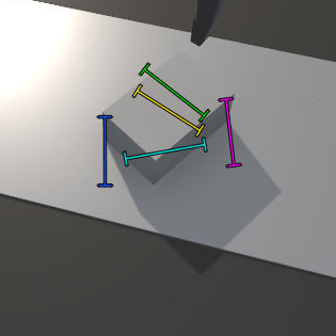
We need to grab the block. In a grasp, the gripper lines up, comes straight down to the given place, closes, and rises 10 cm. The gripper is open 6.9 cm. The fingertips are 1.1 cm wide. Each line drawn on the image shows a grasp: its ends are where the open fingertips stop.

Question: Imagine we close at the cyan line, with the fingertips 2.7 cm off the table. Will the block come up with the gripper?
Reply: No
